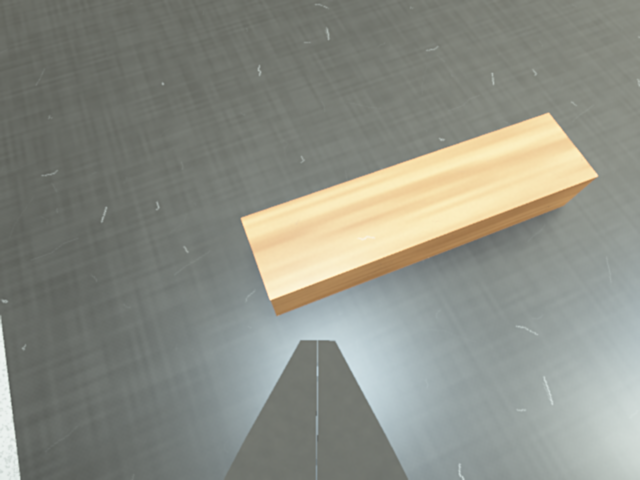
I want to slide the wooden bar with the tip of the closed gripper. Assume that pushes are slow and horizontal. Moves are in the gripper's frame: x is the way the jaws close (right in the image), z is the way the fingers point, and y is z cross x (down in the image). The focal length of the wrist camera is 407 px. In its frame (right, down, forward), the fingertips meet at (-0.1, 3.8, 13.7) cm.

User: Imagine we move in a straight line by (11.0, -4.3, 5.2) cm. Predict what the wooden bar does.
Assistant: It slides along with almost no turn.

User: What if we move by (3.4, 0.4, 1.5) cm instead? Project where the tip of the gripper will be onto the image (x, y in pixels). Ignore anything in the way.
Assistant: (407, 334)
